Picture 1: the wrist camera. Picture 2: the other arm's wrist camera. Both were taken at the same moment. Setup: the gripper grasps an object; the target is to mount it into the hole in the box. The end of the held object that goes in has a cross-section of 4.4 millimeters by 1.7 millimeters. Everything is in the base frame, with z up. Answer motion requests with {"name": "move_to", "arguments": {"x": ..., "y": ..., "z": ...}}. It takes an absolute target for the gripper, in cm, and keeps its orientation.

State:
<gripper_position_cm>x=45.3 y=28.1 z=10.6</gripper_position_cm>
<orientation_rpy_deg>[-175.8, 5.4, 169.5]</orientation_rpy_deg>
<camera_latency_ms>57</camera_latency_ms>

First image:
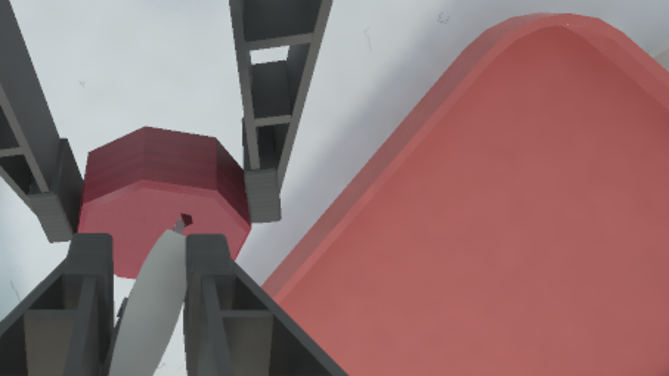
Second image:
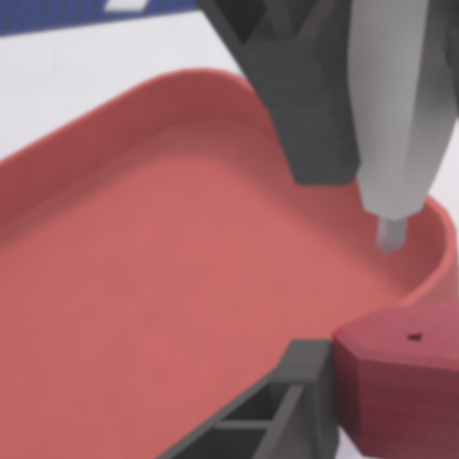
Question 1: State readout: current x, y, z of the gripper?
x=45.3 y=28.1 z=10.6
